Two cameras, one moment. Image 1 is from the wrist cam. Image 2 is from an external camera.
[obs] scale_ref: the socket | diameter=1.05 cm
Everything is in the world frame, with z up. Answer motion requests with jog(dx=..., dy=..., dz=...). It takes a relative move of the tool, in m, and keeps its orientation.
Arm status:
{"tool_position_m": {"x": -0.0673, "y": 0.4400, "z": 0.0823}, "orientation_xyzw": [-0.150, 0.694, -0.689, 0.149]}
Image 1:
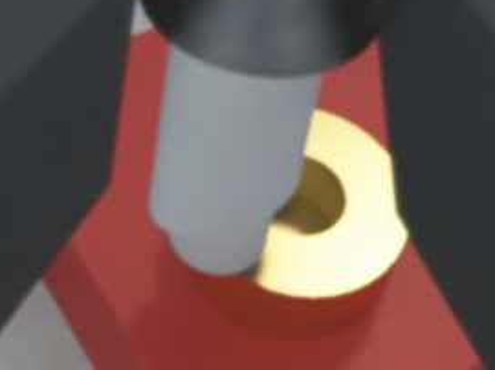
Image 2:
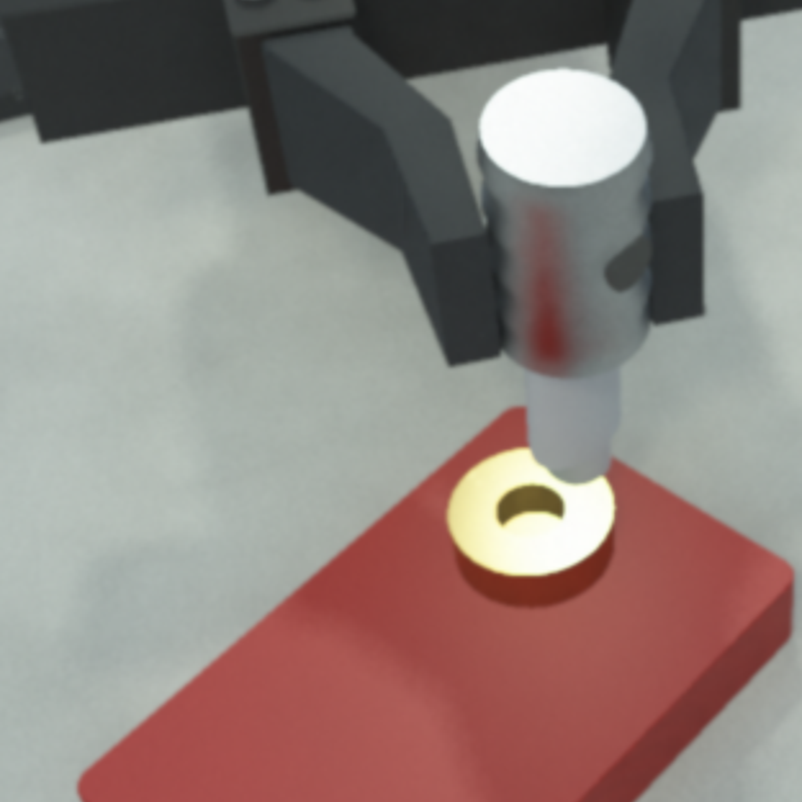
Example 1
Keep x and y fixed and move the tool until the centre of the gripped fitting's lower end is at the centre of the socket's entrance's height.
jog(dx=0.0000, dy=0.0000, dz=-0.0009)

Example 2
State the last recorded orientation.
[-0.150, 0.694, -0.689, 0.149]

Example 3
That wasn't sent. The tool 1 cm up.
jog(dx=0.0000, dy=0.0000, dz=0.0100)
